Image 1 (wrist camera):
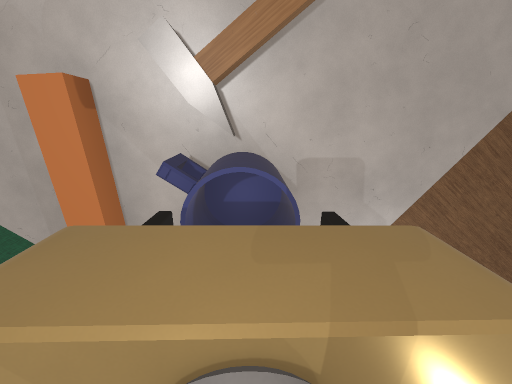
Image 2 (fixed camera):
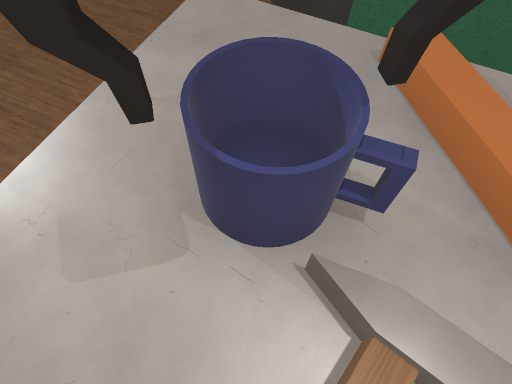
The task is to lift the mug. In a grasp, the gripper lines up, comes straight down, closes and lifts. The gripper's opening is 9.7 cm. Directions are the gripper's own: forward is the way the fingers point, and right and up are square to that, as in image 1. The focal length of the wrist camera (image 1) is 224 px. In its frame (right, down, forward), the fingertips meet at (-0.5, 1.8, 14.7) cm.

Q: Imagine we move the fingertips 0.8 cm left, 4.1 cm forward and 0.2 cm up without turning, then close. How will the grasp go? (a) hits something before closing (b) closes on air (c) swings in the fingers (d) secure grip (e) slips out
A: d

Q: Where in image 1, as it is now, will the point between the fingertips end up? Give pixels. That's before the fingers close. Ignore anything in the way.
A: (238, 196)

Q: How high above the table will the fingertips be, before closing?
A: 5.0 cm

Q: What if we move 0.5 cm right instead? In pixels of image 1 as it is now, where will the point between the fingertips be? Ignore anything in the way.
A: (255, 219)

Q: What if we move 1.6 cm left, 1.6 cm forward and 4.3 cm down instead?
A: (227, 261)

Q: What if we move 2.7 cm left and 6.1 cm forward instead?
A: (217, 191)

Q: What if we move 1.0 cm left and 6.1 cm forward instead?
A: (236, 191)

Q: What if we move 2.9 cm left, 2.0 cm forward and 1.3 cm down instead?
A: (209, 224)

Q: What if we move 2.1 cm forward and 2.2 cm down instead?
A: (247, 234)

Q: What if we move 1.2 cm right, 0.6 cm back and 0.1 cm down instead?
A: (266, 224)

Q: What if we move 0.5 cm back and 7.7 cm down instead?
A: (247, 317)
